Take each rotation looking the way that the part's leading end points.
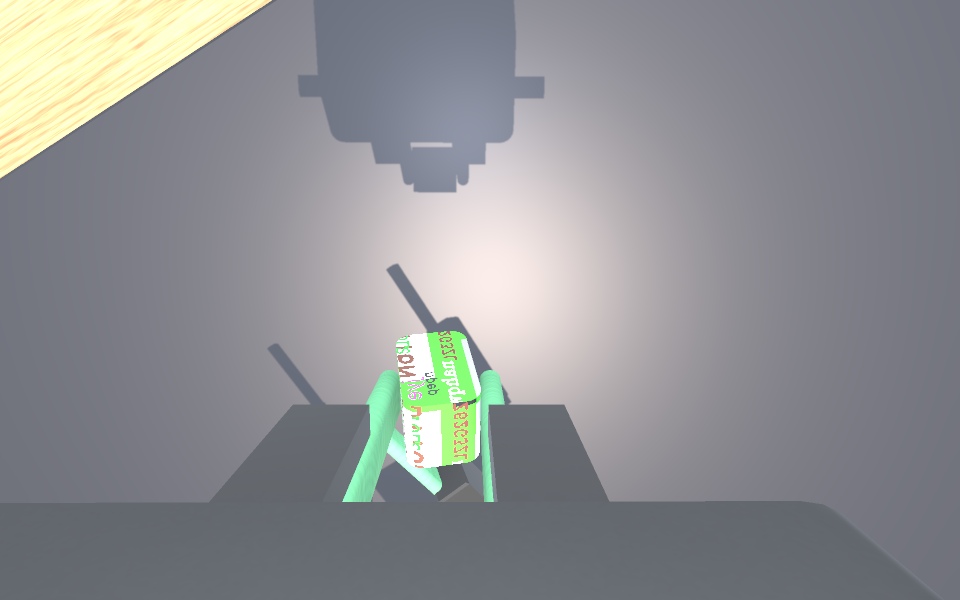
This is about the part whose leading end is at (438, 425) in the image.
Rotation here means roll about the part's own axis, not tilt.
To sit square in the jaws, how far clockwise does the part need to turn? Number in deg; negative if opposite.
10.0
